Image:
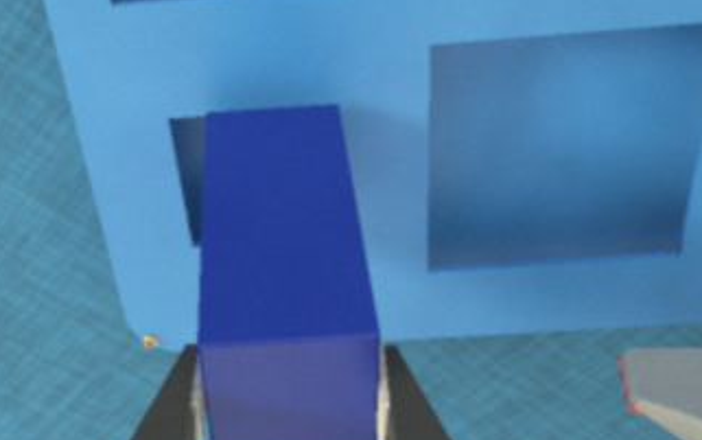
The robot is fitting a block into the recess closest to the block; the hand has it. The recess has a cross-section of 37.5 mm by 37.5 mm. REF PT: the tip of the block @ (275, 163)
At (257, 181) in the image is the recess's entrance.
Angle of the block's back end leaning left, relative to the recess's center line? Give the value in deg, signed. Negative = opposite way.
-3

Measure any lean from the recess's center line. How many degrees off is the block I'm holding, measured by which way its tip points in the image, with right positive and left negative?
-3°

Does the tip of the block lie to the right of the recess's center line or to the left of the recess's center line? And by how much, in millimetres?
4.1 mm right

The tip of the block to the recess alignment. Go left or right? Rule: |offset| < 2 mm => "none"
Left

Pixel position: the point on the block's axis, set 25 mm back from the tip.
(279, 226)

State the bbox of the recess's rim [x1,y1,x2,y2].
[167, 106, 338, 247]

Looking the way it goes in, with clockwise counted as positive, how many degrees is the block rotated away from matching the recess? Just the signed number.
+2

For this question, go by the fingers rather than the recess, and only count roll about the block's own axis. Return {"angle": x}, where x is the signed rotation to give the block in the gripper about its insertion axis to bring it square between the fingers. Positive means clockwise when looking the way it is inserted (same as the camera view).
{"angle": 2}

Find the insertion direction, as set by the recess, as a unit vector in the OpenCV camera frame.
[0.02, -0.64, 0.77]

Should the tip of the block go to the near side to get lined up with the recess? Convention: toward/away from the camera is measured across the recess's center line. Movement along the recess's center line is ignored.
No

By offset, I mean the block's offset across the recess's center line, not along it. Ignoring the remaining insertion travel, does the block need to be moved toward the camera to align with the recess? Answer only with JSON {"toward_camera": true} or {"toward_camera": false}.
{"toward_camera": false}

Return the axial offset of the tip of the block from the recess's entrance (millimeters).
3.6

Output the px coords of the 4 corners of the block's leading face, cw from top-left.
(208, 113), (335, 105), (336, 209), (219, 216)

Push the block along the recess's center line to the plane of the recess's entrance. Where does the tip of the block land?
(275, 154)

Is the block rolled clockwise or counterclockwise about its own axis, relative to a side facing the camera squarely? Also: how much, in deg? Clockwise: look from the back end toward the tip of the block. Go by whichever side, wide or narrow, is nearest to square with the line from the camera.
1° clockwise
